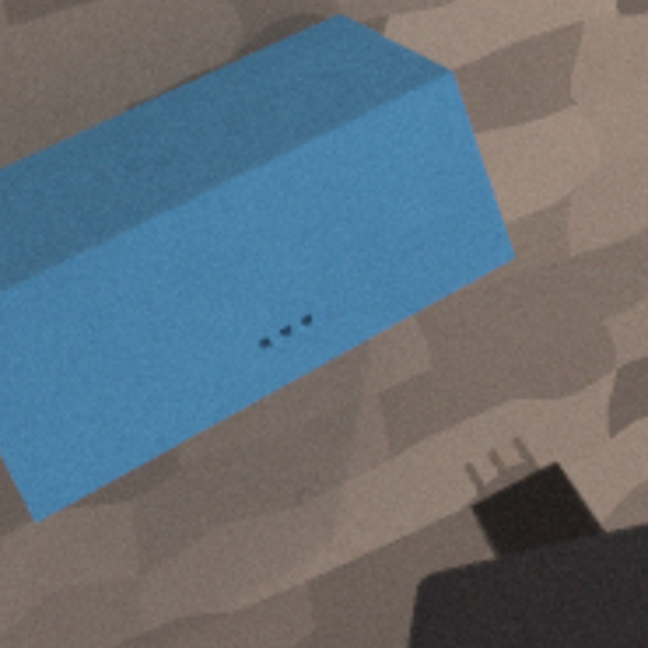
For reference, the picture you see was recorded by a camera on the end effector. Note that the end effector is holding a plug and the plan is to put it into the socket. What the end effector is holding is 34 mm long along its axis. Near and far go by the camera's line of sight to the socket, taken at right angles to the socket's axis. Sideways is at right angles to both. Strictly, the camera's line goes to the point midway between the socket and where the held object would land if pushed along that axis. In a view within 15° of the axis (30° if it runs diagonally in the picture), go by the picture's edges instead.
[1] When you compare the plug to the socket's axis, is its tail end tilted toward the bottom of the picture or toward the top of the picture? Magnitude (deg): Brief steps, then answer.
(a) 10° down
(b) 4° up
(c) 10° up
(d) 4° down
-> Leading end at (492, 453)
10 mm back along its center line: (532, 518)
If it were straight, that would be at (544, 501)
The difference has a component of 20.2 px toward the bottom of the picture
At about 11.64 px/mm, that's 20.2 / 11.64 = 1.7 mm
Its tail end leans asin(1.7 / 10) = 10° that way, so its leading end points toward the top of the picture
Answer: a
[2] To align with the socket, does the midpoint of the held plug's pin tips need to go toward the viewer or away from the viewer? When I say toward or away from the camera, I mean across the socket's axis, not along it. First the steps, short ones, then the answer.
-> Leading end at (492, 453), socket at (286, 332)
Gap along the axis ≈ 34.7 mm
Pushed straight in, it lands at (349, 322)
Its miss has a component of 38.3 px away from the viewer
Scale that way ≈ 7.82 px/mm
Offset = 38.3 / 7.82 = 4.9 mm
Answer: Toward
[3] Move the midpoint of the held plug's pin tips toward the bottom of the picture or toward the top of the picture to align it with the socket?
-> Down
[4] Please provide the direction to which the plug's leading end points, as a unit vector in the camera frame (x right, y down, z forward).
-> [-0.42, -0.37, 0.83]
